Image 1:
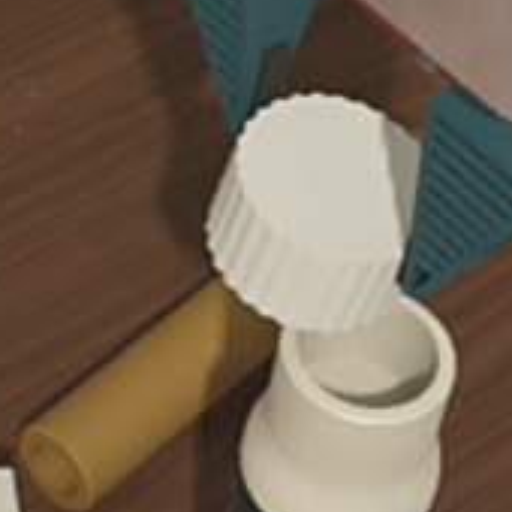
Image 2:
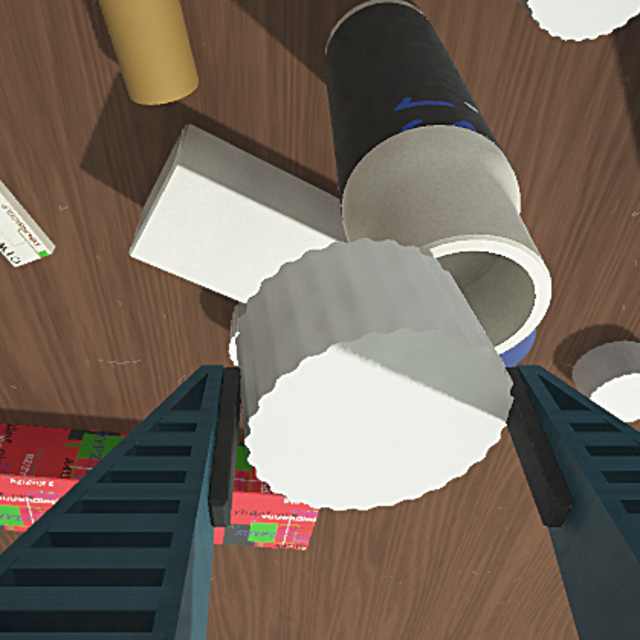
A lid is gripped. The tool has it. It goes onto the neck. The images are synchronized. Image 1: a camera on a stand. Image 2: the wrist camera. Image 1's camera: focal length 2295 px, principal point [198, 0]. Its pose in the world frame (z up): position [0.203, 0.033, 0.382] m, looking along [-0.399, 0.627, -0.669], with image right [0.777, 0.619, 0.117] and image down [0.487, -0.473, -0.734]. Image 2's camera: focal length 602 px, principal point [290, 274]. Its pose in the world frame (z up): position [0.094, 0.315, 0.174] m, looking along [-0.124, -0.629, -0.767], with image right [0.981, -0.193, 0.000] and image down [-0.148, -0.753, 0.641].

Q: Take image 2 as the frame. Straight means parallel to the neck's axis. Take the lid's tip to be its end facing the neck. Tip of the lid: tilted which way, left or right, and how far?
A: 9° to the left
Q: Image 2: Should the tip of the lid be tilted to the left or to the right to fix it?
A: The tip should be tilted to the right.
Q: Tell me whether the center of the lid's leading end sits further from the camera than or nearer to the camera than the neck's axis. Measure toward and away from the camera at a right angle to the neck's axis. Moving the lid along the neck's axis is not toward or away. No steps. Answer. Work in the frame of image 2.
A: nearer
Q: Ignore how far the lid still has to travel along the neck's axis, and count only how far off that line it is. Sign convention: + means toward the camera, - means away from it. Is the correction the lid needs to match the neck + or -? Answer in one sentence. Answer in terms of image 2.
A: The correction is -.
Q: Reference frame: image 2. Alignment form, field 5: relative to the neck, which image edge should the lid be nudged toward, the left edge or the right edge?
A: Right edge
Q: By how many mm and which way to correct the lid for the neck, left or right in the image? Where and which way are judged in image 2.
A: 17 mm right
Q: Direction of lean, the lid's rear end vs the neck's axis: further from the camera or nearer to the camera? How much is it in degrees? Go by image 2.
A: nearer, 1 degree
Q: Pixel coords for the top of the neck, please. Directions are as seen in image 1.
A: [368, 350]
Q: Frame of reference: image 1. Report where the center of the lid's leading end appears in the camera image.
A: [306, 245]
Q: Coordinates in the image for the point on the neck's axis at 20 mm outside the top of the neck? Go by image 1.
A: [390, 265]
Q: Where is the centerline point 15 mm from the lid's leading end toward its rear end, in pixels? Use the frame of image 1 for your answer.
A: [334, 187]
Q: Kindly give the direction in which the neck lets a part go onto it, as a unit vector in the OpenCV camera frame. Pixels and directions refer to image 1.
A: [-0.12, 0.73, 0.67]
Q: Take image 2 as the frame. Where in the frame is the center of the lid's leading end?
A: [349, 334]
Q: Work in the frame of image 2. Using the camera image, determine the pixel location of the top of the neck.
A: [460, 308]
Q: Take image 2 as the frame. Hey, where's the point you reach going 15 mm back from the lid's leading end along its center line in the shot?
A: [376, 415]
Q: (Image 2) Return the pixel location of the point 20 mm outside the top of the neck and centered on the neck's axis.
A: [493, 415]
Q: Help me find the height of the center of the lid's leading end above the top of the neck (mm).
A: 7 mm
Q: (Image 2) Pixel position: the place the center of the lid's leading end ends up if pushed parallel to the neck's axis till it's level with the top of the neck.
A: [346, 301]
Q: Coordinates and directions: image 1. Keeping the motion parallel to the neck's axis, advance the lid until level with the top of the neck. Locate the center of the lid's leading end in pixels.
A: [300, 274]
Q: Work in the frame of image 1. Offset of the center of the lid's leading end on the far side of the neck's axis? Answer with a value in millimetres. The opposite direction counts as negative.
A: 12
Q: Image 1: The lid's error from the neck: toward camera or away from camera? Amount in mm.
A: Away from camera, 12 mm.
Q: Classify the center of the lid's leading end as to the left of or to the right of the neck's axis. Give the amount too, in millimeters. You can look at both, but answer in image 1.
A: left, 13 mm
